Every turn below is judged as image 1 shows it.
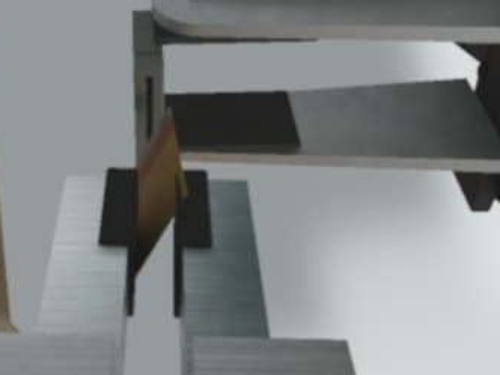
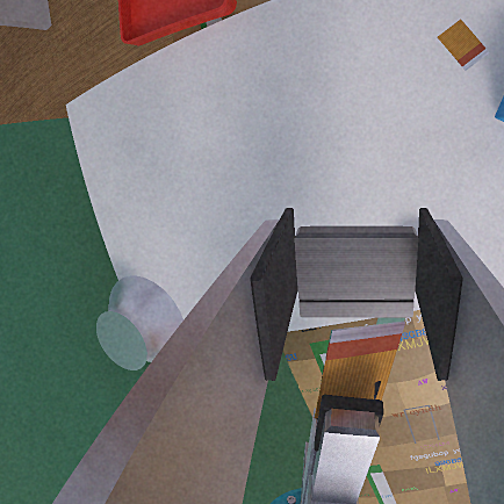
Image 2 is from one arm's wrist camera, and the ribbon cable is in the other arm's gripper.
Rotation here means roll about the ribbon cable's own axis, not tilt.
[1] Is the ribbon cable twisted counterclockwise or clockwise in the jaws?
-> Clockwise
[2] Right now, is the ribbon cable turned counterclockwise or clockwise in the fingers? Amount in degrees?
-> Clockwise, 26°
